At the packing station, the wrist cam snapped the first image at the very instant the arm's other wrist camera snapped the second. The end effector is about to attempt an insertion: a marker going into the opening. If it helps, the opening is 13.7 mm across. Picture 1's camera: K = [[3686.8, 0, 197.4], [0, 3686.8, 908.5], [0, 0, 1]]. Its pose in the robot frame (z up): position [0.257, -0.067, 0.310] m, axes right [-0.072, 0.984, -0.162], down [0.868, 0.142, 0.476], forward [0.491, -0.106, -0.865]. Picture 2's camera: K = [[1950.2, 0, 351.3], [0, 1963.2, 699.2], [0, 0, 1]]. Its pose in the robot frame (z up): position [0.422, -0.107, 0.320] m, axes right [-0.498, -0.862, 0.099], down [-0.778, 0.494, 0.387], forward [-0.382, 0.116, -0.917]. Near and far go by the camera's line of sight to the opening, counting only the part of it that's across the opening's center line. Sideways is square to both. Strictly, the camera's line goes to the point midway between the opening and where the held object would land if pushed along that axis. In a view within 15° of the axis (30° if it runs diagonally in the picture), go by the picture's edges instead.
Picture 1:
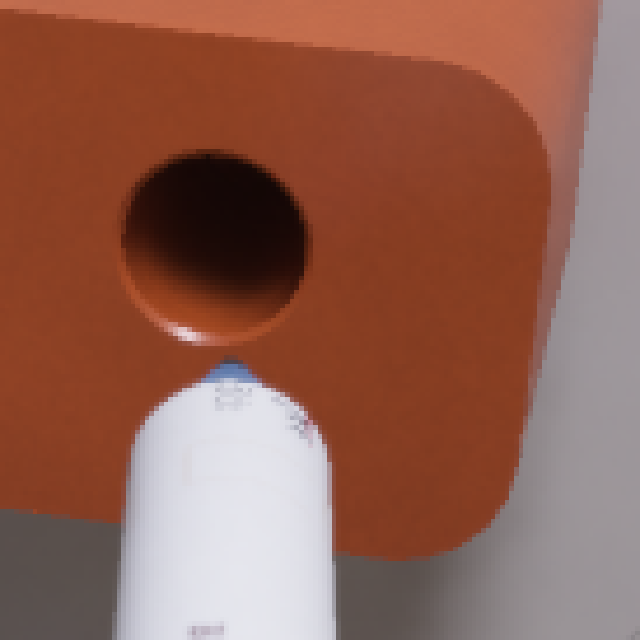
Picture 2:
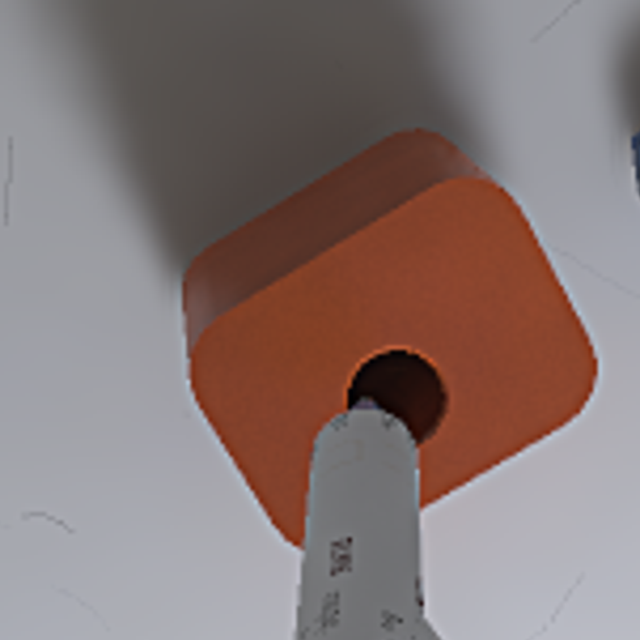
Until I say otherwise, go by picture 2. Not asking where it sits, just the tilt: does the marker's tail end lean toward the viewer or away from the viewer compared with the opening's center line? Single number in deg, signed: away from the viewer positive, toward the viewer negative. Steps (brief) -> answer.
Leading end at (366, 401)
50 mm back along its center line: (362, 553)
If it were straight, that would be at (414, 513)
The difference has a component of 15.7 px away from the viewer
At about 8.54 px/mm, that's 15.7 / 8.54 = 1.8 mm
Its tail end leans asin(1.8 / 50) = 2° that way, so its leading end points toward the viewer
Answer: 2
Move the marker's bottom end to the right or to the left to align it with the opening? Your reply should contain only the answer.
right
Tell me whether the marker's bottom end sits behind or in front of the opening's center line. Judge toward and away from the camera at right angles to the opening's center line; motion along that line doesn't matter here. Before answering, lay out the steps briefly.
Picture 2: leading end at (366, 401), opening at (396, 399)
Picture 1: leading end at (231, 365), opening at (213, 248)
Let g be the gap along the axis, d the offset away from picture 2's camera, and s the offset to the right in picture 2
s ≈ -3.8 mm
In picture 2 it looks -1.6 mm out along the axis: 0.27 g + 0.96 d + 0.02 s = -1.6
In picture 1 it looks 6.7 mm out along the axis: 0.35 g - 0.9 d + 0.24 s = 6.7
Solving: g = 10.3 mm, d = -4.5 mm
Answer: in front
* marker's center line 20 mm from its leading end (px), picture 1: (228, 467)
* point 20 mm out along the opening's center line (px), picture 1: (166, 342)
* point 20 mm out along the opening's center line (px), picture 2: (414, 437)
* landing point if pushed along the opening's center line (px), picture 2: (358, 382)
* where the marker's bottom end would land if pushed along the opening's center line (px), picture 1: (252, 316)
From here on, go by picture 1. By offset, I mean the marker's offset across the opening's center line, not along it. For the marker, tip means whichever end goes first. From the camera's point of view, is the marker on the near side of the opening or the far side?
The far side.
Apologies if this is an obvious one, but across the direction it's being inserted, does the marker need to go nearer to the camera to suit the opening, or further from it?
nearer
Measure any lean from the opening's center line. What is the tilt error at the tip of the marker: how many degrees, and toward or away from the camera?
4° away from the camera
